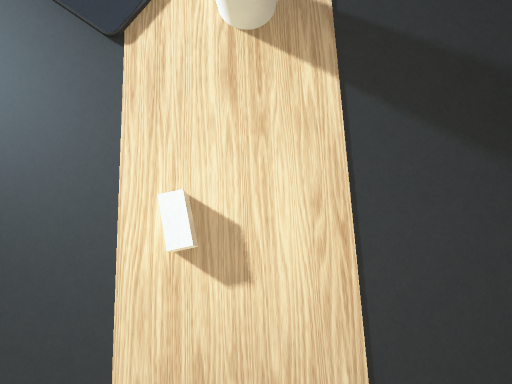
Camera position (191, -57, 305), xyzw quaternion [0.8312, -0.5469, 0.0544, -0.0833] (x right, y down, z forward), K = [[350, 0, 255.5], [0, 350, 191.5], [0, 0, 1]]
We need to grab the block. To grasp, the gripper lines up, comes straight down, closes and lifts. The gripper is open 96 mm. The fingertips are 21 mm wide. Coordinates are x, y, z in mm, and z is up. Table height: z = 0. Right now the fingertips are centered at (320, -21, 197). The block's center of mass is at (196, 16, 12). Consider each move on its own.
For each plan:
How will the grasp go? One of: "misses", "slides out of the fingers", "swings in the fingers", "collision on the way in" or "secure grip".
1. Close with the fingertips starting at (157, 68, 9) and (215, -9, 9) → secure grip
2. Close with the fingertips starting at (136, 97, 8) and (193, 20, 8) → collision on the way in
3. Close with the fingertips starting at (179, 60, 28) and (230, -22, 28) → misses
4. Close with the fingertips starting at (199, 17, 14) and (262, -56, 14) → collision on the way in
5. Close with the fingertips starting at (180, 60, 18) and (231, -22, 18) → secure grip
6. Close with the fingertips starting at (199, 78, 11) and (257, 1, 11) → misses
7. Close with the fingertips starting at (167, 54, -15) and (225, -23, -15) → collision on the way in
